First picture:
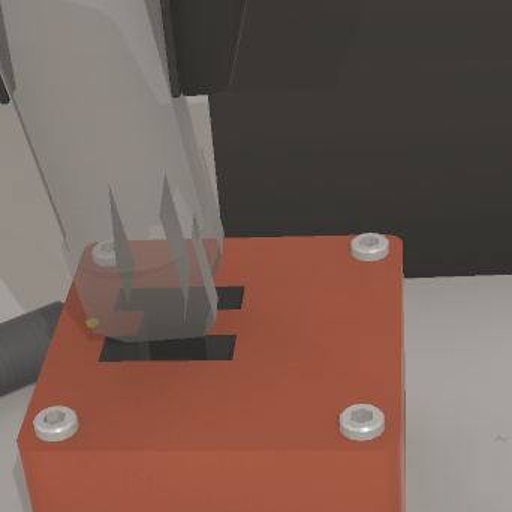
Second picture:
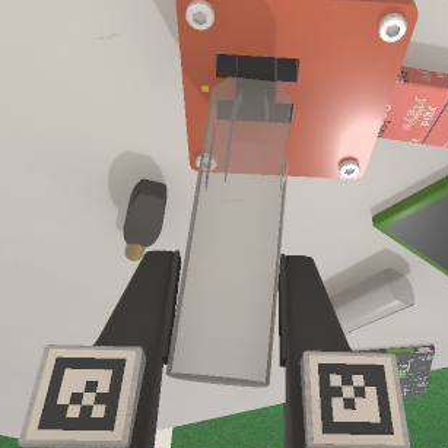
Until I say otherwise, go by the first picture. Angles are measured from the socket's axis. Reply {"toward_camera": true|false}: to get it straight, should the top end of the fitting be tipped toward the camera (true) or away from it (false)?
{"toward_camera": false}
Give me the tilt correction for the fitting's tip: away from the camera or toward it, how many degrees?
Toward the camera, 14°
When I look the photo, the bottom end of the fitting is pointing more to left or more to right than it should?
right
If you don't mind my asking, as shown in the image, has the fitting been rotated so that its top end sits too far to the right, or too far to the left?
Its top end sits 7° too far to the left.
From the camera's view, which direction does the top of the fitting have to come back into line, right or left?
Right
